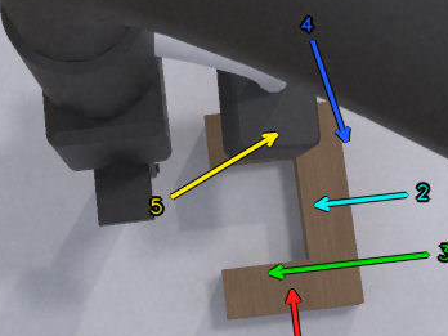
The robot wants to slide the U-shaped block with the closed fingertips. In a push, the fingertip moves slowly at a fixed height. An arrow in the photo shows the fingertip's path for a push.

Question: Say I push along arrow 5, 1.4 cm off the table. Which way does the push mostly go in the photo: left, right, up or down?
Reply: right

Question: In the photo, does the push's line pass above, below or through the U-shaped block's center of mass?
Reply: Above it

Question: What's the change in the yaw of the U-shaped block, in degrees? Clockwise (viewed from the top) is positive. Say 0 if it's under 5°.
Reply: 27
